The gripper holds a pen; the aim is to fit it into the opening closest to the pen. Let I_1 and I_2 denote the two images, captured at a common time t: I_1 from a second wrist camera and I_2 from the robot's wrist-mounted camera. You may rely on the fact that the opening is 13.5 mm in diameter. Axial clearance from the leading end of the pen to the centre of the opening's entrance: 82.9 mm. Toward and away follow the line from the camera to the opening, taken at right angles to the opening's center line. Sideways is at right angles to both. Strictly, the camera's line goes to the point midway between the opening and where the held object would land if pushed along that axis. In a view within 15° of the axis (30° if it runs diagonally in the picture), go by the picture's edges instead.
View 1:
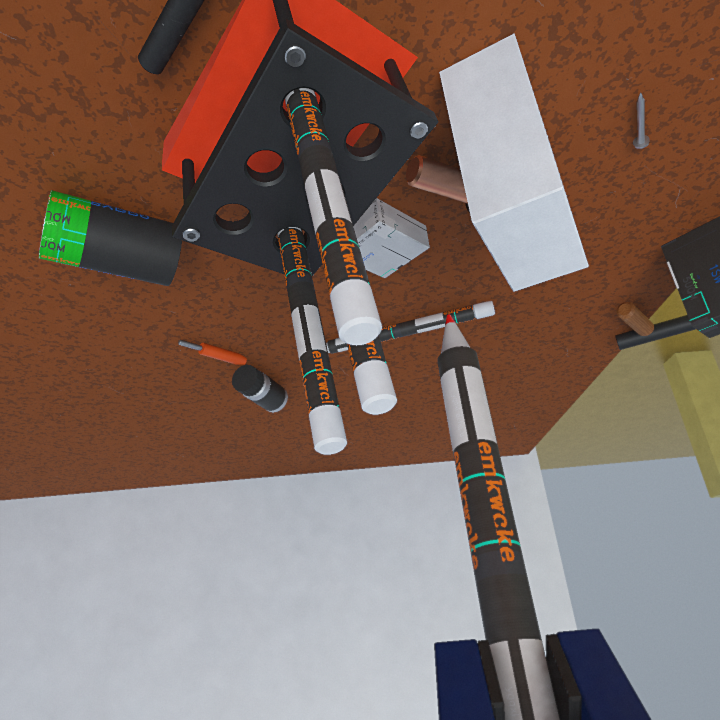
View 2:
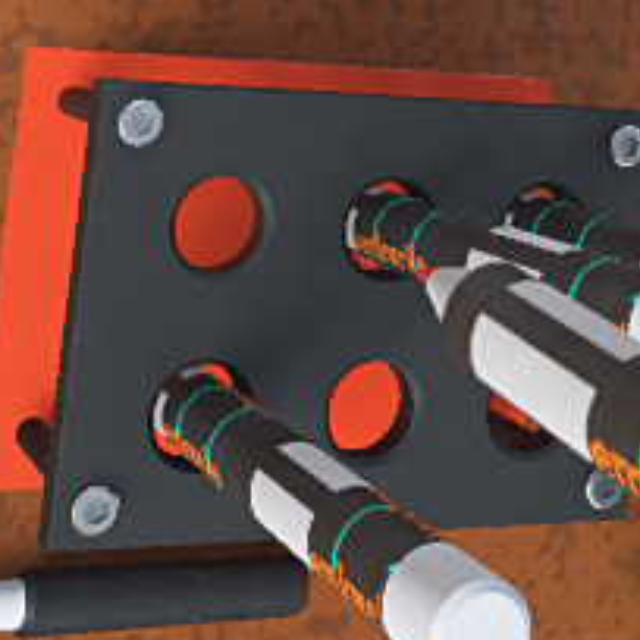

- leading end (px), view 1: [448, 315]
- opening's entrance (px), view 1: [364, 142]
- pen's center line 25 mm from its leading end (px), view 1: [463, 390]
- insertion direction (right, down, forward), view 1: [-0.20, -0.80, 0.56]
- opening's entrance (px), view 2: [222, 225]
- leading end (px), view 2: [425, 272]
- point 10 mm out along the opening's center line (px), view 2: [243, 234]
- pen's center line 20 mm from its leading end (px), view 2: [516, 334]
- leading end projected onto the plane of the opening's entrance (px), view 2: [201, 185]
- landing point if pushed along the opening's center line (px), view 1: [382, 140]

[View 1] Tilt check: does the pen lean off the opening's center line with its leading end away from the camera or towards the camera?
away

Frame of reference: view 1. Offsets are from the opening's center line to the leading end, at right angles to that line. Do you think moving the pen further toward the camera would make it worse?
No

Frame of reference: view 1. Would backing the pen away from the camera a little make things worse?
Yes

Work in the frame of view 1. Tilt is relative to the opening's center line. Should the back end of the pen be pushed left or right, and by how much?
Right, 7.2°

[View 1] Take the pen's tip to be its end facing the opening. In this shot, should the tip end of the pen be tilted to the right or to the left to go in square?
It should be tilted to the left.
